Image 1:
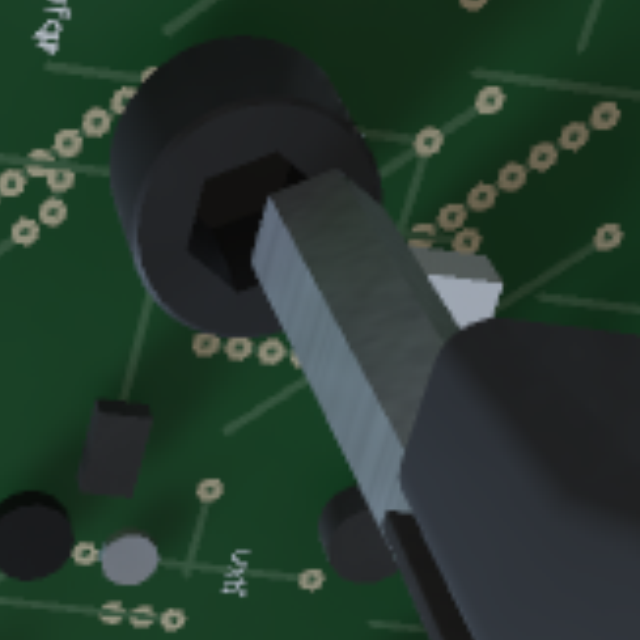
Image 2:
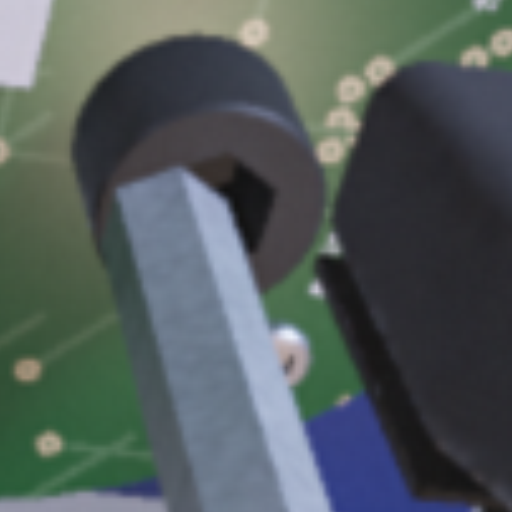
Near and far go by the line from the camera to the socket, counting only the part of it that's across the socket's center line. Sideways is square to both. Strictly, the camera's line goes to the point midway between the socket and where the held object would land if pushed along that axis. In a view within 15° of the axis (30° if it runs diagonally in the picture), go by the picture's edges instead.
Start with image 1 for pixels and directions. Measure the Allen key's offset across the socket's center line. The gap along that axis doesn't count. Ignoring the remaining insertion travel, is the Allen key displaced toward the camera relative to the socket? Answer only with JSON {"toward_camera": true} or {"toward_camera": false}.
{"toward_camera": false}
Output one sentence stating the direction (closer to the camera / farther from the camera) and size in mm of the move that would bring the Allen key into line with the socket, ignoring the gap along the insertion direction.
Move it 2.0 mm closer to the camera.
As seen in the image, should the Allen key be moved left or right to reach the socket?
Left
